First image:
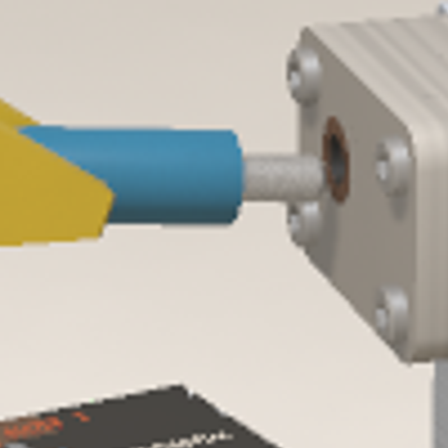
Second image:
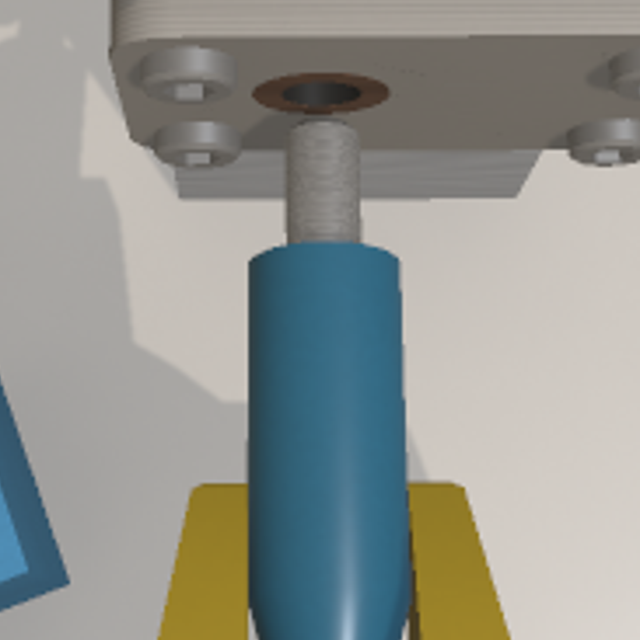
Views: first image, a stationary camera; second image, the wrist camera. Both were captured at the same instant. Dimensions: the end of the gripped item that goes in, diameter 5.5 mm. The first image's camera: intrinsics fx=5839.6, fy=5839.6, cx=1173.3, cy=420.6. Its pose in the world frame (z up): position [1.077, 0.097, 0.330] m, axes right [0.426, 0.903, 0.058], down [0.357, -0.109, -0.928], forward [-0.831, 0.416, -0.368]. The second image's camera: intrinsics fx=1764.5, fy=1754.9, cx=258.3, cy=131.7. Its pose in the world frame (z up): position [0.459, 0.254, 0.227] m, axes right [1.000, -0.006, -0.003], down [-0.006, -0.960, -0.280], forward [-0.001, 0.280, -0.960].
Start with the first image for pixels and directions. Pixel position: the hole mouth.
[336, 160]

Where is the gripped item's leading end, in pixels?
[320, 179]

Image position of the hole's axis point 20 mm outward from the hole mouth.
[168, 176]

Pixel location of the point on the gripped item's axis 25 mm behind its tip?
[110, 175]

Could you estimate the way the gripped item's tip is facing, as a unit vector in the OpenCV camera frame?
[0.89, 0.00, 0.45]

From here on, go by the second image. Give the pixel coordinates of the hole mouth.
[321, 93]

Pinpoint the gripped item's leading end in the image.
[322, 126]

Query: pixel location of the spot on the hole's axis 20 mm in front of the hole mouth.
[325, 362]

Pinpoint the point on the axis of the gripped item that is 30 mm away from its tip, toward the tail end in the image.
[328, 530]

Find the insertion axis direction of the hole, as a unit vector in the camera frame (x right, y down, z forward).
[-0.01, -0.96, 0.28]

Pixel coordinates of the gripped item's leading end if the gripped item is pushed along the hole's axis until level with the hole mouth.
[321, 102]

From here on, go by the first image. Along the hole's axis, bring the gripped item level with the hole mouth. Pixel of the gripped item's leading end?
[336, 178]

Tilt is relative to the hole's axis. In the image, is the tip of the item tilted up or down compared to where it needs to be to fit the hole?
down

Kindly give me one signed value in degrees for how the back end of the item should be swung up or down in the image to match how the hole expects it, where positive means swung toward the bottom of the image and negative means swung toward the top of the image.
+6°

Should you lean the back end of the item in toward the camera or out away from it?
away

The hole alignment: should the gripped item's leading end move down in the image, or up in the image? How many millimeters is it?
up, 2.0 mm

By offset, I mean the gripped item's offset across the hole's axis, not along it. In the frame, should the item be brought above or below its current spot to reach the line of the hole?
Above

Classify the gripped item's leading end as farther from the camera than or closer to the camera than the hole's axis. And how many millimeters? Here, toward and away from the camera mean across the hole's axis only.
farther, 0.6 mm
